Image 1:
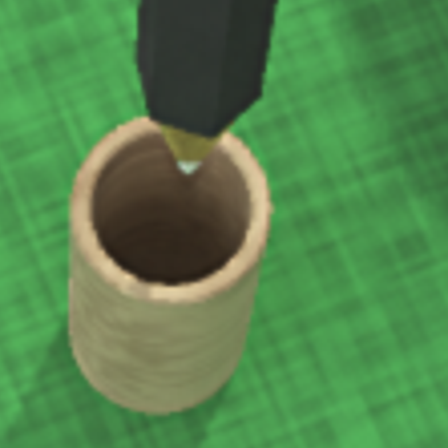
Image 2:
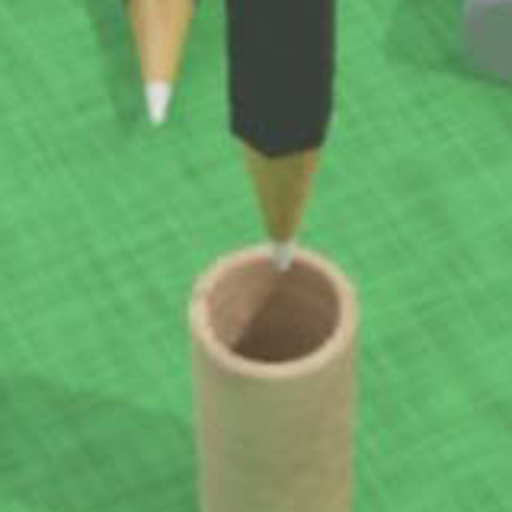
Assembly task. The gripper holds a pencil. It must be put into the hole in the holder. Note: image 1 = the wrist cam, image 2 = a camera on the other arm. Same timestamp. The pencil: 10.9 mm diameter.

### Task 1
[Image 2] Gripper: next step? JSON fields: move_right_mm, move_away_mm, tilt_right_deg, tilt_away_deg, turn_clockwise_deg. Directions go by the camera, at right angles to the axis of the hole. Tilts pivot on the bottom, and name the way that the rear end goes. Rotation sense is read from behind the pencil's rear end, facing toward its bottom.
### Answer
{"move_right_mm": -1.1, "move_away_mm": 1.1, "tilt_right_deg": 0, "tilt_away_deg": 0, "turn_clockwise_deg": 0}
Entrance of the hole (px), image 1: [171, 207]
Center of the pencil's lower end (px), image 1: [187, 167]
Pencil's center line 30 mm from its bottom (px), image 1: [201, 48]
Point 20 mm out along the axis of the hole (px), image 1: [179, 135]
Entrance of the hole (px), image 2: [273, 308]
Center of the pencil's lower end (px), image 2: [282, 266]
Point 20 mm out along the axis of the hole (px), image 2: [271, 188]
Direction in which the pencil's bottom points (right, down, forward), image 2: [0.04, 0.58, 0.82]
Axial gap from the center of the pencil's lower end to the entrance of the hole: 8.6 mm
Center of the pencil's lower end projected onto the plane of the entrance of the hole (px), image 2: [283, 315]
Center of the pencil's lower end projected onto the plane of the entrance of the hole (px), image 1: [184, 197]
